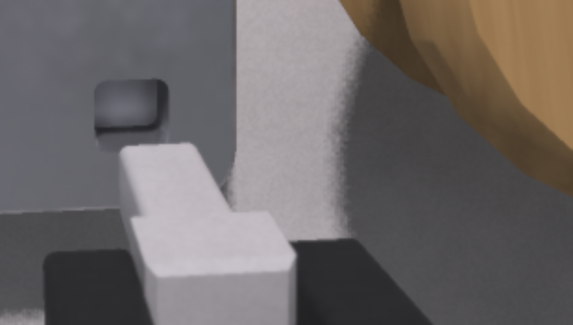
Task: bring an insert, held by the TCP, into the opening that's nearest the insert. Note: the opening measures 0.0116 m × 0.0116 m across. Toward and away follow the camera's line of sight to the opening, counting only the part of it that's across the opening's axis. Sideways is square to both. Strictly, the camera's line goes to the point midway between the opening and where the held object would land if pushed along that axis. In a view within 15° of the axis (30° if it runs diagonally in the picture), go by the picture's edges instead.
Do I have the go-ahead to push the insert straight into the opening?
Yes. It's lined up and straight, so push it straight in.

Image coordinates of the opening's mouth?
(131, 115)

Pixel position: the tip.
(158, 180)

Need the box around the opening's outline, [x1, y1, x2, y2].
[93, 78, 169, 153]

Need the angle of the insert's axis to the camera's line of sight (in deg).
24°

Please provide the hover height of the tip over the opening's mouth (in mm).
26 mm

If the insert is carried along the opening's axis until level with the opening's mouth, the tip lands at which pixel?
(131, 116)

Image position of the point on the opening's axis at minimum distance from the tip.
(158, 180)
